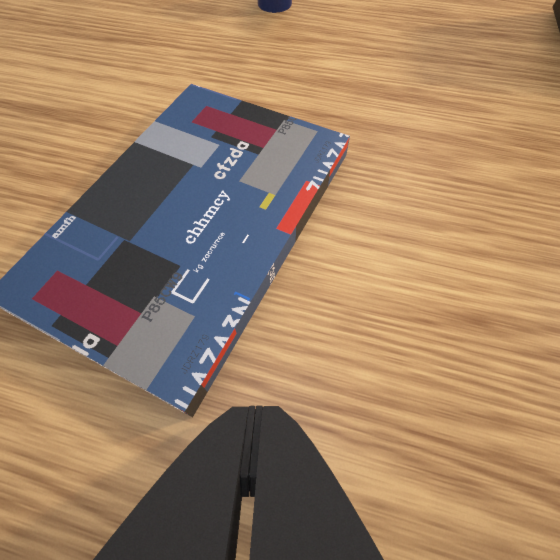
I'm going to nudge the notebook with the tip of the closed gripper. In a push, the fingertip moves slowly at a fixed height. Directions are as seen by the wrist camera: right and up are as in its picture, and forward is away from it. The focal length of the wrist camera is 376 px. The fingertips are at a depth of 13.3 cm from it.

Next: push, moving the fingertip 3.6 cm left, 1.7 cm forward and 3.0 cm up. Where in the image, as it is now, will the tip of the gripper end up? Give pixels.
(168, 324)

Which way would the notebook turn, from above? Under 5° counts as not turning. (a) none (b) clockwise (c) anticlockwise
b
